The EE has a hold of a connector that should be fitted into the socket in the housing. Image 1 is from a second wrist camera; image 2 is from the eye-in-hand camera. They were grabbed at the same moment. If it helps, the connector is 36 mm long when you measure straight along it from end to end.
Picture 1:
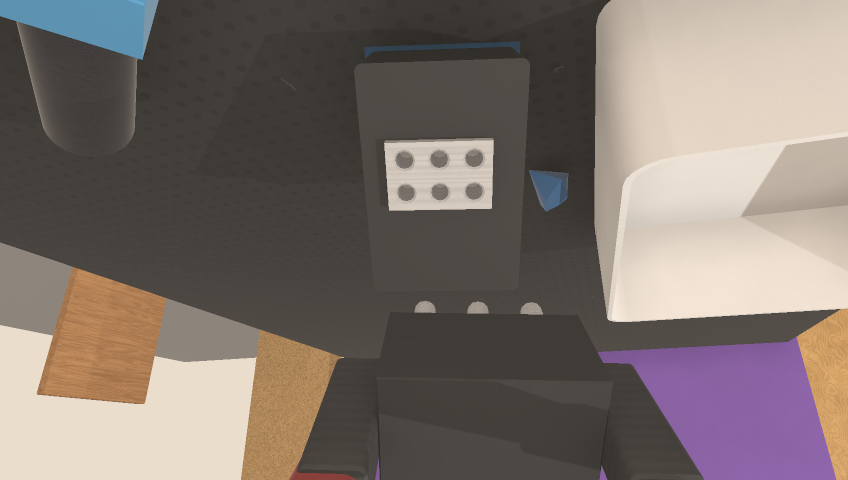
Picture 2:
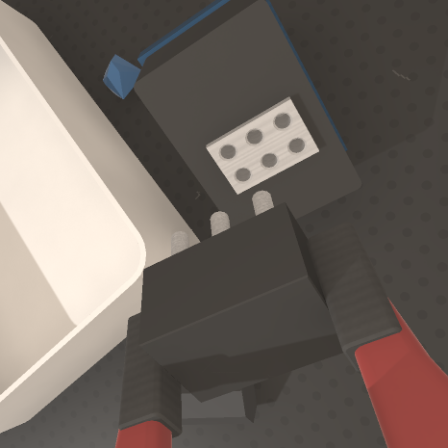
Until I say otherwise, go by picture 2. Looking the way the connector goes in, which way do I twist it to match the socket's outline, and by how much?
Counterclockwise, 2°
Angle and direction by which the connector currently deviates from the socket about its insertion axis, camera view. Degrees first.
2° clockwise
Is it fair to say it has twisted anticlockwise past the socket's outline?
No
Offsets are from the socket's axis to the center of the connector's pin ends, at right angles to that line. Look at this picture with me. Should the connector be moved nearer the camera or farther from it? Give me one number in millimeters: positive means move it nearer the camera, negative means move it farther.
-10 mm
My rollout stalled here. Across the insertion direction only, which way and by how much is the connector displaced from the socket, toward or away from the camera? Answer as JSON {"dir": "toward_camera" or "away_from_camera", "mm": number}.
{"dir": "toward_camera", "mm": 10}
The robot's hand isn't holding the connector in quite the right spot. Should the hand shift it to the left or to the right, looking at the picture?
It should shift it to the right.
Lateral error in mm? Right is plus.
-14 mm
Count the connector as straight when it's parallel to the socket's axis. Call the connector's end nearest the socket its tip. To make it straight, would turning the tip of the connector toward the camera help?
No
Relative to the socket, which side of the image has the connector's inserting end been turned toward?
Left
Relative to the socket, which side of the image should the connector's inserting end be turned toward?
Right
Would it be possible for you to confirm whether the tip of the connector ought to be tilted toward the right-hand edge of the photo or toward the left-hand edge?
It ought to be tilted toward the right-hand edge.
